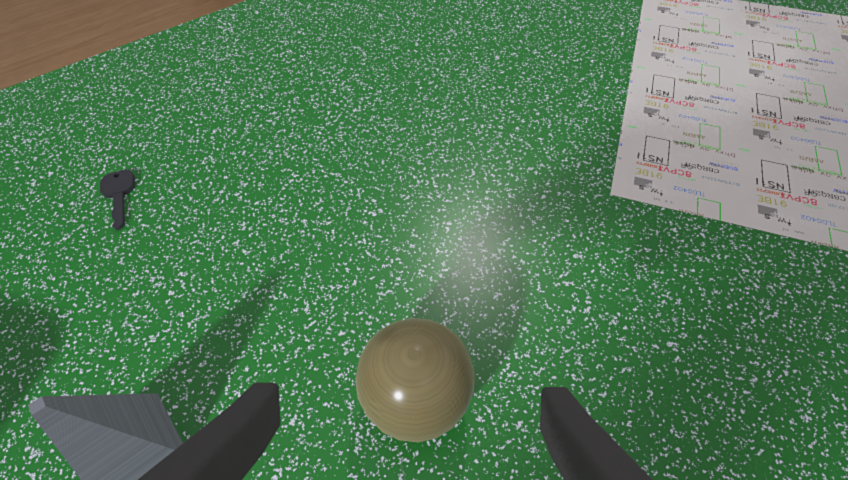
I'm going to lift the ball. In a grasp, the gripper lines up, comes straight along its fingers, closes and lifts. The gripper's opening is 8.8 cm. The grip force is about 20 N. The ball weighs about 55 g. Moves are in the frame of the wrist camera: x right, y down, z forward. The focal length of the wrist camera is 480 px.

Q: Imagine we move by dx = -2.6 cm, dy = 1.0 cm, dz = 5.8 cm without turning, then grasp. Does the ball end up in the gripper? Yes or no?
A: No
